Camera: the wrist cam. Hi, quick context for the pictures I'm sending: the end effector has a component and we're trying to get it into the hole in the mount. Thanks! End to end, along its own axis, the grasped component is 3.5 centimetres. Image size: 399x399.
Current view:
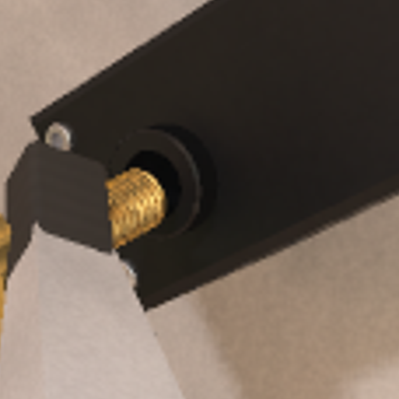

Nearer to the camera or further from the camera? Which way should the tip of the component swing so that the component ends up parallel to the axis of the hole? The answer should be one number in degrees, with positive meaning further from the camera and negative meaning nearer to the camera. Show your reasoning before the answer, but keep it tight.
If it were straight, the component would be seen about 38° from end-on
It's seen about 43° from end-on
Its back end leans 43 - 38 = 5° further from the camera, so its tip points nearer to the camera
So: 5

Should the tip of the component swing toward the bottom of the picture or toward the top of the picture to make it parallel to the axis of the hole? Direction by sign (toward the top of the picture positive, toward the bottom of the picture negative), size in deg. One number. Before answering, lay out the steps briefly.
Tip at (142, 197)
20 mm back along its center line: (40, 251)
If it were straight, that would be at (43, 231)
The difference has a component of 18.1 px toward the bottom of the picture
At about 8.53 px/mm, that's 18.1 / 8.53 = 2.1 mm
Its back end leans asin(2.1 / 20) = 6° that way, so its tip points toward the top of the picture
So: -6

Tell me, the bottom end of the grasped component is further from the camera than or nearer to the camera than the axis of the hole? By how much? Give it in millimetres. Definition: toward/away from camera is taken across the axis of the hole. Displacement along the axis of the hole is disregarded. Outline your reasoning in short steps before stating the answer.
Tip at (142, 197), hole at (151, 184)
Gap along the axis ≈ 2.0 mm
Pushed straight in, it lands at (151, 194)
Its miss has a component of 3.3 px further from the camera
Scale that way ≈ 6.17 px/mm
Offset = 3.3 / 6.17 = 0.5 mm
So: 0.5 mm further
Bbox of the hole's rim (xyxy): [123, 150, 181, 219]
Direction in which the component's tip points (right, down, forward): [0.63, -0.30, 0.71]
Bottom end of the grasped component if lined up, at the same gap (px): (142, 187)
